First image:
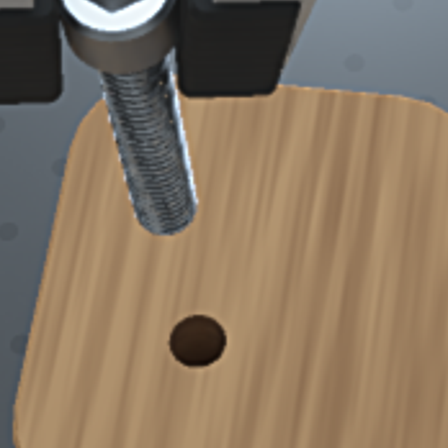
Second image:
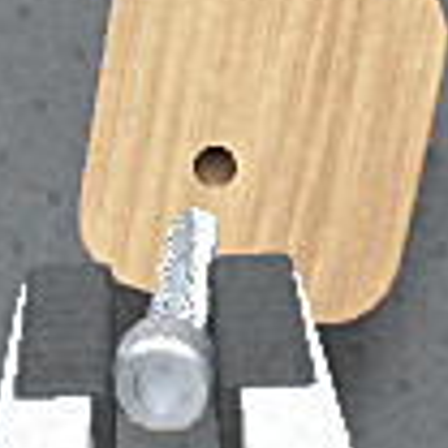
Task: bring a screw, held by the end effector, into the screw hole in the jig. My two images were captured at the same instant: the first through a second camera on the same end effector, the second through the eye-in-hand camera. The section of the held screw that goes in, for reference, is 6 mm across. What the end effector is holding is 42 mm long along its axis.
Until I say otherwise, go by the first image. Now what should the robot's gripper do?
Tilt the screw's tail end 3° away from the camera, pivoting on its tip. Then guide it straight in.
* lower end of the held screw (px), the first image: x=166, y=208
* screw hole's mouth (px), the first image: x=197, y=341
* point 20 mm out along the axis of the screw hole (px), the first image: x=179, y=263
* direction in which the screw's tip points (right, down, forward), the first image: [0.07, 0.40, 0.91]
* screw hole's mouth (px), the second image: x=215, y=167
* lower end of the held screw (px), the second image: x=195, y=231
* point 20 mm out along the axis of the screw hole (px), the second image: x=203, y=204
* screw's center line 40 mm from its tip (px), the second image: x=163, y=379
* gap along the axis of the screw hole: 32 mm
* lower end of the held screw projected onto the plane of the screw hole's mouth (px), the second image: x=215, y=166
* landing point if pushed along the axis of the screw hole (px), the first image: x=197, y=341
